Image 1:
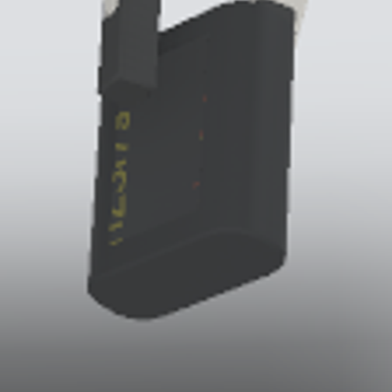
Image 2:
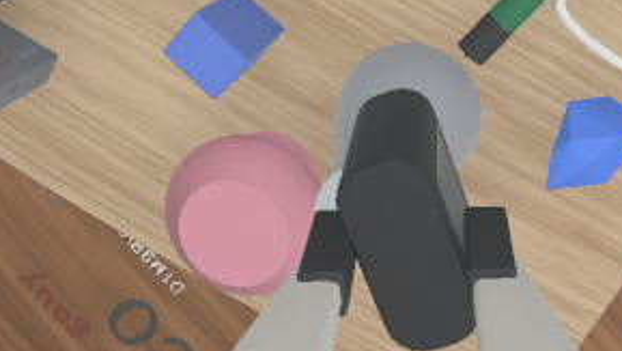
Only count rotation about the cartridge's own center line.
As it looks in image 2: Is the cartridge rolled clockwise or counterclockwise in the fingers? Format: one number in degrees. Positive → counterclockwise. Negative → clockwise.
18
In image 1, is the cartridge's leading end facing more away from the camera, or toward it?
Toward
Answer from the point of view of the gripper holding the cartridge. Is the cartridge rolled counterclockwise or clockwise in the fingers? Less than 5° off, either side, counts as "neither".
Counterclockwise
